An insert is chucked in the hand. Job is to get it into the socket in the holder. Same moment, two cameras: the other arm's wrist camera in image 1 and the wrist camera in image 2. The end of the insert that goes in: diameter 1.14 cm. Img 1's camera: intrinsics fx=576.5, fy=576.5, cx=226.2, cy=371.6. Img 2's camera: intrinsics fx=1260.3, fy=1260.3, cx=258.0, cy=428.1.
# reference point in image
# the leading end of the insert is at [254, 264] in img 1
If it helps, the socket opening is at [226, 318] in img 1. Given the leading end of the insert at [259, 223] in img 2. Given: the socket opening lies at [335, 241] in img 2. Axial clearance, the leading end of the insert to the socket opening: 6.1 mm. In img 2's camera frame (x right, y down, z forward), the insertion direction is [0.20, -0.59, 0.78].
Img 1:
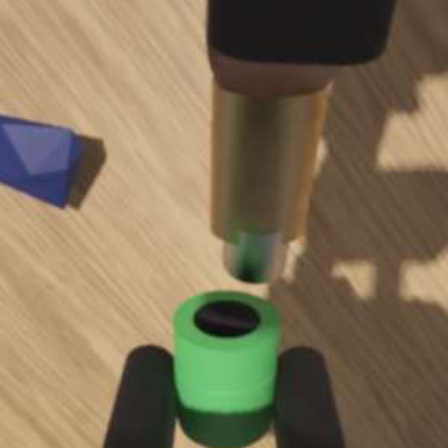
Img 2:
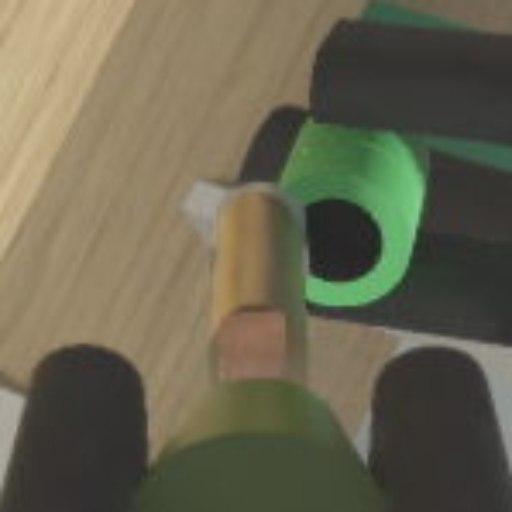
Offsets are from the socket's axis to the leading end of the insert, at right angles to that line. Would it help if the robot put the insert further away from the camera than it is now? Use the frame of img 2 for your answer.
Yes
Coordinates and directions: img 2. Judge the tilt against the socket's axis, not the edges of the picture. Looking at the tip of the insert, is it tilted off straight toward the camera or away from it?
Away
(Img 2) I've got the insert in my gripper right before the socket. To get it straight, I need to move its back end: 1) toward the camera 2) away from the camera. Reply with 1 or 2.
2
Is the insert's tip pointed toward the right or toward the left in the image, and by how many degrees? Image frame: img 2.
Toward the left, 11°
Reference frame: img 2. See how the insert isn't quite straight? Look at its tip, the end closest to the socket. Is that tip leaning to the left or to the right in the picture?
Left
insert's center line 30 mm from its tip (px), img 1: [269, 96]
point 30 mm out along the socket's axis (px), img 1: [229, 141]
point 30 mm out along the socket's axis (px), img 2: [292, 376]
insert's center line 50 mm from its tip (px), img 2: [258, 485]
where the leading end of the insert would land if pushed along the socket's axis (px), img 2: [269, 200]
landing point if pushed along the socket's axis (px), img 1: [252, 293]
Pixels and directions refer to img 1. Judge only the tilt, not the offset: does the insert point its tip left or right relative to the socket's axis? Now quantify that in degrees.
left, 1 degree
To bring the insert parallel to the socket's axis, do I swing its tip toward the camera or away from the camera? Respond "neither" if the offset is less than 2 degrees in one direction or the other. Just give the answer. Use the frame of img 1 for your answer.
toward
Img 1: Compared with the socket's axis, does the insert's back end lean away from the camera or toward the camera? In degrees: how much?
toward, 11 degrees
